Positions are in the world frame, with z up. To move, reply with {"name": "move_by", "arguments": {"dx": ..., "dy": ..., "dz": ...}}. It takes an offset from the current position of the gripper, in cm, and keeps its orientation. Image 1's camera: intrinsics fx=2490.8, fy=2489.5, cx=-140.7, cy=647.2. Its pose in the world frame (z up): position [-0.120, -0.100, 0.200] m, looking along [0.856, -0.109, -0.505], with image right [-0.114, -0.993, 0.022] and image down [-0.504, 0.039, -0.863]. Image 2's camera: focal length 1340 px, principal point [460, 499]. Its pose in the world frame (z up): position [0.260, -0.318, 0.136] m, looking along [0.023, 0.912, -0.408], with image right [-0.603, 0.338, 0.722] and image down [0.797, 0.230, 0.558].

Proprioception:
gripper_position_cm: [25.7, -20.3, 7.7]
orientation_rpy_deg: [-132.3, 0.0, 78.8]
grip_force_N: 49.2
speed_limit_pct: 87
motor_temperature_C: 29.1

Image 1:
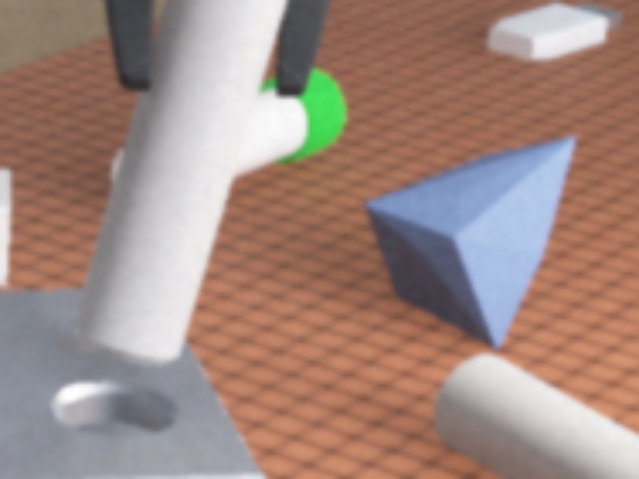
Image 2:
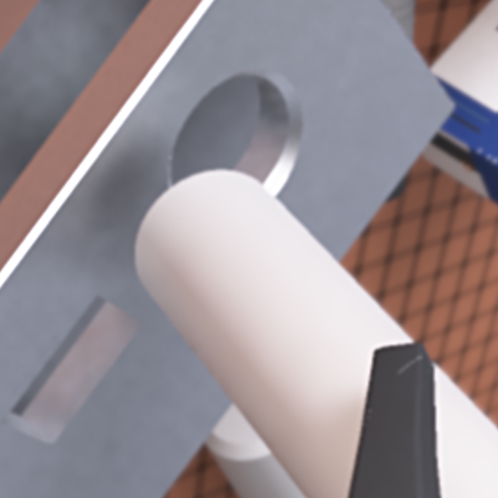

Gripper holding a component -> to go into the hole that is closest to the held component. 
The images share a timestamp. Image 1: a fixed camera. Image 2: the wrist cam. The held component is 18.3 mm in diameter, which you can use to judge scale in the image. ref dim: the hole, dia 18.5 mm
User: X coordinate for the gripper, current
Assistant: 25.7

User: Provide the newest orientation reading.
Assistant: [-132.3, 0.0, 78.8]

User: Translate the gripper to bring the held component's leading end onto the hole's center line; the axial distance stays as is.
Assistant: {"name": "move_by", "arguments": {"dx": -1.1, "dy": 0.3, "dz": 0.0}}
